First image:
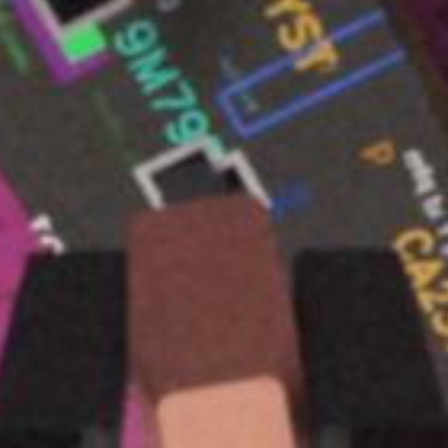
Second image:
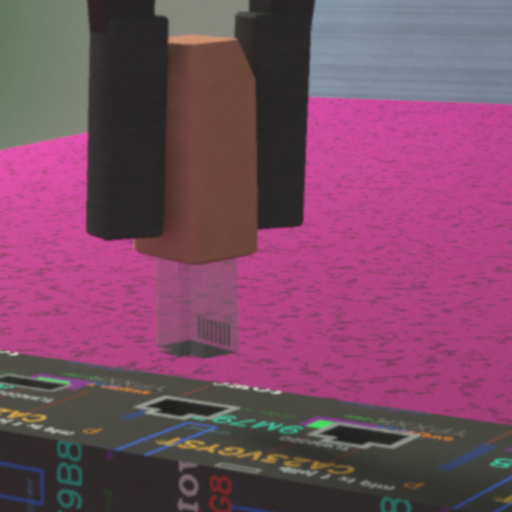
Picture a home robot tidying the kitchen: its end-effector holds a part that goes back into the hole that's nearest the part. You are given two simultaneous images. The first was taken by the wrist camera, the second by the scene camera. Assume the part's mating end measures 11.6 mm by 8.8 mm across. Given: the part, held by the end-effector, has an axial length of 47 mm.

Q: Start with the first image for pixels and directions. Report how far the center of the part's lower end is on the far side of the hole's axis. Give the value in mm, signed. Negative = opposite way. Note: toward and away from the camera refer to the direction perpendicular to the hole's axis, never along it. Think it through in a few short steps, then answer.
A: The first image: tip at [199, 215], hole at [200, 204]
The second image: tip at [197, 349], hole at [187, 407]
Let g be the gap along the axis, d the offset away from the first image's camera, and s the offset to the right in the first image
s ≈ -0.1 mm
In the first image it looks 1.2 mm out along the axis: 0.39 g + 0.92 d = 1.2
In the second image it looks 9.0 mm out along the axis: 0.97 g + 0.2 d - 0.12 s = 9.0
Solving: g = 9.9 mm, d = -2.9 mm
Answer: -2.9

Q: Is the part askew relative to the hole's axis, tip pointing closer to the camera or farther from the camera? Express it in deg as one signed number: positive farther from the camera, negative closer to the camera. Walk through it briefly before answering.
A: If it were straight, the part would be seen about 23° from end-on
It's seen about 22° from end-on
Its back end leans 23 - 22 = 1° closer to the camera, so its tip points farther from the camera
Answer: 1

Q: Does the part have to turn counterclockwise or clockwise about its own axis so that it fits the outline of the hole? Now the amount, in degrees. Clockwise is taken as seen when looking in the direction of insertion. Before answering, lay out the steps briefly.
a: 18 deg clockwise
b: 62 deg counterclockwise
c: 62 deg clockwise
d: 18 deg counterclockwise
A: Across its tip, its midline runs from [158, 223] to [241, 208]
Matched to the hole, that would run from [162, 234] to [237, 196]
So it's rolled about 18° clockwise
Answer: d
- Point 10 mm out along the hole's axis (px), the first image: [201, 241]
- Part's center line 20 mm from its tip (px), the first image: [210, 298]
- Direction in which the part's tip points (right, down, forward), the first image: [-0.04, -0.37, 0.93]
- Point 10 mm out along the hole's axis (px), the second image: [187, 344]
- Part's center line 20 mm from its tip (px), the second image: [194, 220]
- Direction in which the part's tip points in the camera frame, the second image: [0.04, 0.98, 0.22]
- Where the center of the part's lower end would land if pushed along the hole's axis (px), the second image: [197, 411]
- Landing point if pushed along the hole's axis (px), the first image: [198, 179]
